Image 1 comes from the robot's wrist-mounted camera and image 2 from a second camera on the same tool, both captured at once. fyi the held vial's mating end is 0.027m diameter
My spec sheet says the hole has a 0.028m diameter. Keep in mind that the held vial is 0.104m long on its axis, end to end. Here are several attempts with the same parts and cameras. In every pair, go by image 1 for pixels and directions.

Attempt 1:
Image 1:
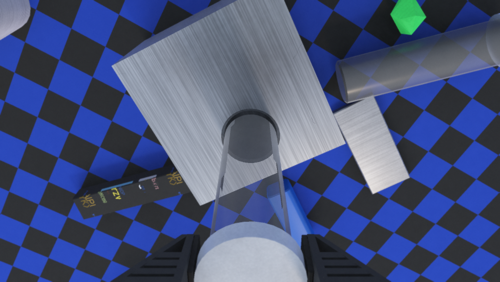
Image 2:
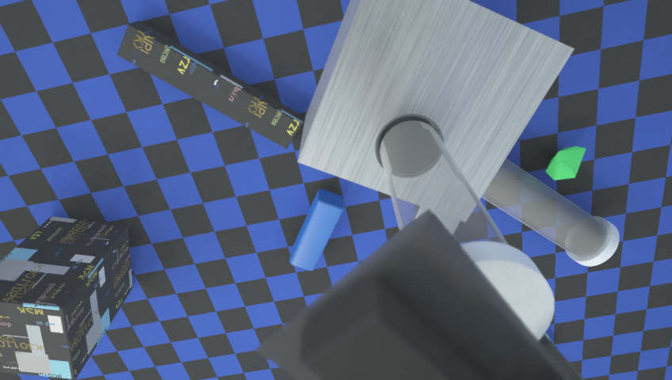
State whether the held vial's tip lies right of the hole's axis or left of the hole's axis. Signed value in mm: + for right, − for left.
0
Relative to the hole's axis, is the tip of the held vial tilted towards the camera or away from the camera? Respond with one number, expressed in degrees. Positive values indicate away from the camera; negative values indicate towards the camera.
0
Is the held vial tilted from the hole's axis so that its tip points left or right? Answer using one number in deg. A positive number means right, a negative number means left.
0
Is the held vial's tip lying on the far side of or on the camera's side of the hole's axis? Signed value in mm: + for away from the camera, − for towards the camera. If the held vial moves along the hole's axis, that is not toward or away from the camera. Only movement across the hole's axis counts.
0
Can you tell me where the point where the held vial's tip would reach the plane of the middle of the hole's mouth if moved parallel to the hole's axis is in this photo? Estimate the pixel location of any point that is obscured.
x=250, y=136
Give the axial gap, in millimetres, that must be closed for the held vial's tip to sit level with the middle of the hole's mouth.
2 mm

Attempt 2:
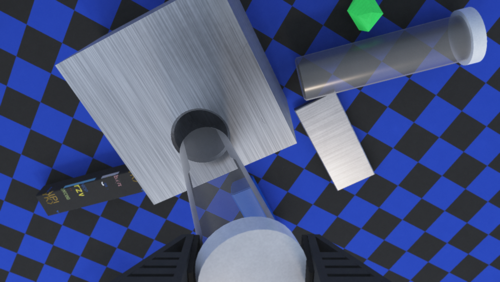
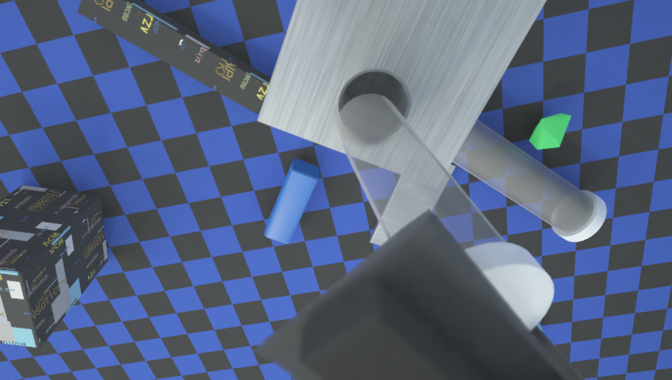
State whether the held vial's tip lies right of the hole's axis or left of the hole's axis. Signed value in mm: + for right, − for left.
4
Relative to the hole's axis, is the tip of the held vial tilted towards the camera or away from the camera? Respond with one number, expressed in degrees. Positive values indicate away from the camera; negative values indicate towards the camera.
9
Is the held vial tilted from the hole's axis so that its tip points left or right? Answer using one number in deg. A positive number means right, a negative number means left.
-12
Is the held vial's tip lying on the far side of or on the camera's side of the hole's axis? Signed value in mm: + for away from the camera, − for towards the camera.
6
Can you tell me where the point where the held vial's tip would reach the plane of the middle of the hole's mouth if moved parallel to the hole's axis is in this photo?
x=206, y=148
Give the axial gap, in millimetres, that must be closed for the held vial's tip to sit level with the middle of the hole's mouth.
3 mm

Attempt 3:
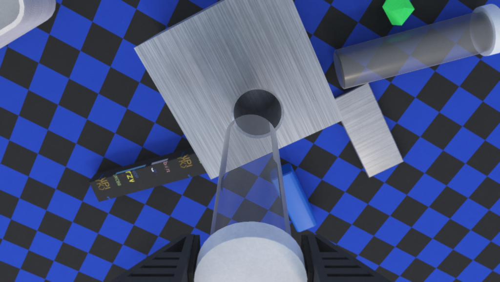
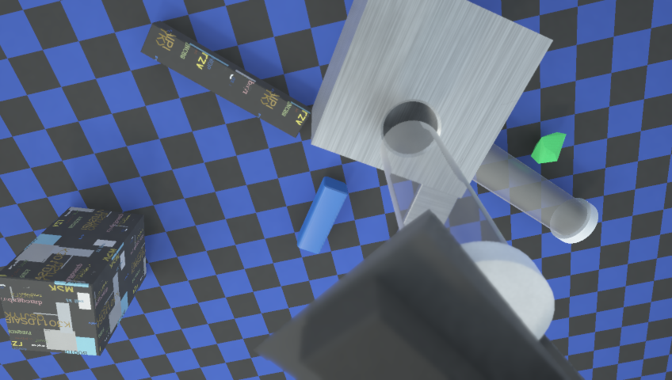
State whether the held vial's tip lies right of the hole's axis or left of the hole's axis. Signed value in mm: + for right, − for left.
-4
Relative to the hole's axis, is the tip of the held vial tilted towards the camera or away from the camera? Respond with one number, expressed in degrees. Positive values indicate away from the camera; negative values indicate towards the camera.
-2
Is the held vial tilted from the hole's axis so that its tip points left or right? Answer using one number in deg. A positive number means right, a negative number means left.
0
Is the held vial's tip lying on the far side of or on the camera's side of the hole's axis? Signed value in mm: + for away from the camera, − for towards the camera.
4
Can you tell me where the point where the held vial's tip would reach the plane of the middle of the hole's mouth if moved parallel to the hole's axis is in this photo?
x=250, y=120
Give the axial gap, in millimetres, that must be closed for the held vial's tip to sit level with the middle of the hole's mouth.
28 mm

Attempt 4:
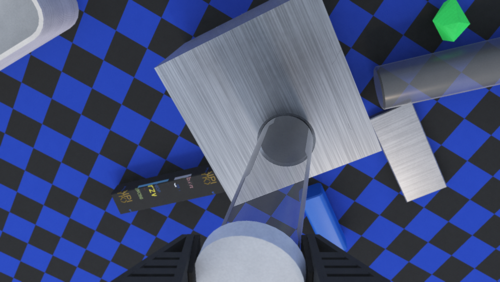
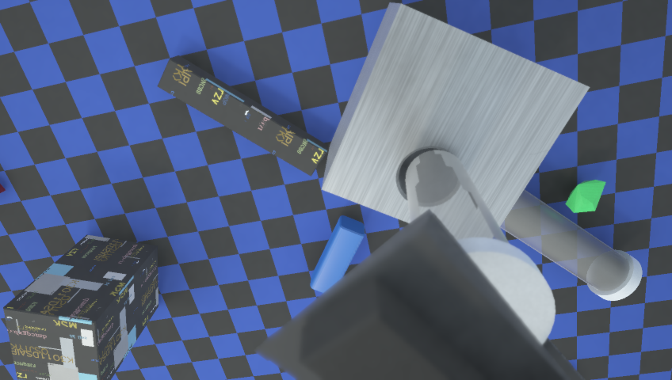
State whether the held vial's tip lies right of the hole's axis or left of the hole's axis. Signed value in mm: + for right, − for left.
0
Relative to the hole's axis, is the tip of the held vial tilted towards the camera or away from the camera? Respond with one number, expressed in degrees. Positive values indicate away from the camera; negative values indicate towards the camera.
0
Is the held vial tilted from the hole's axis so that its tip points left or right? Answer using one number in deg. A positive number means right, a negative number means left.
6
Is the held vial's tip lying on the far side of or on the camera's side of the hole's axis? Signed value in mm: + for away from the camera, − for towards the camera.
-3
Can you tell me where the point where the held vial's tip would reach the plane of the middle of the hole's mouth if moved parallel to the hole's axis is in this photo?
x=286, y=136
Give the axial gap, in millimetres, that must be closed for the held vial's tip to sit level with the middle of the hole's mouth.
5 mm

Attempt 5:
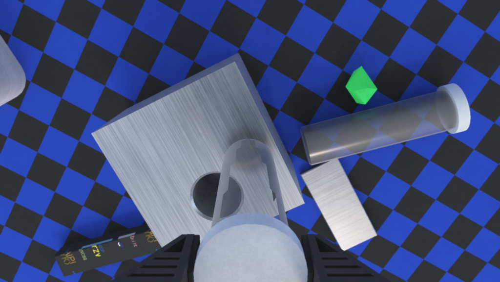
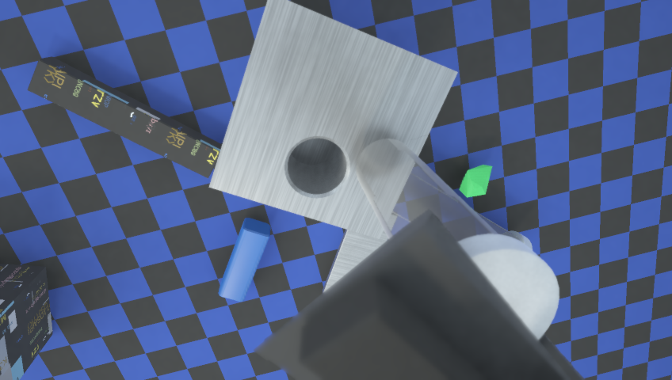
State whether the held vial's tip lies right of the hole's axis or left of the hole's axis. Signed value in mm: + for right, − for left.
15
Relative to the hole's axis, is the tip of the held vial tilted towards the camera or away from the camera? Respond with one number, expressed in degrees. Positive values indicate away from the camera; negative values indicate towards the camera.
1
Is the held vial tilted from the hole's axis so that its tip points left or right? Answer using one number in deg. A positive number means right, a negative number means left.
-1
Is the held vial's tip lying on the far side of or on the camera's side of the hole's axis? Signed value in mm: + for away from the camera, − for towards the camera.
-26
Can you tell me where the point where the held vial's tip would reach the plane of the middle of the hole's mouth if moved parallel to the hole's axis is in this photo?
x=248, y=156
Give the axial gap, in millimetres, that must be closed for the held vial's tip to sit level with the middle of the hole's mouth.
10 mm
